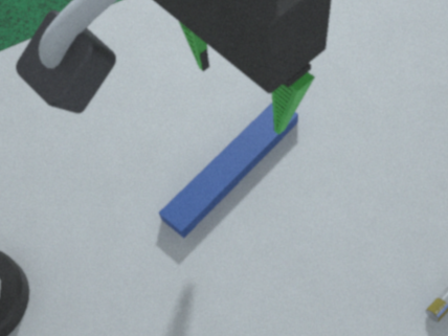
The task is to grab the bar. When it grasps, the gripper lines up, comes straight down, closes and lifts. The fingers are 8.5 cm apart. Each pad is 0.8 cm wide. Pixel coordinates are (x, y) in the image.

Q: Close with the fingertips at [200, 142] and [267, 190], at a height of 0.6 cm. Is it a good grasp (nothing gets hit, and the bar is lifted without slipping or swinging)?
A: Yes.
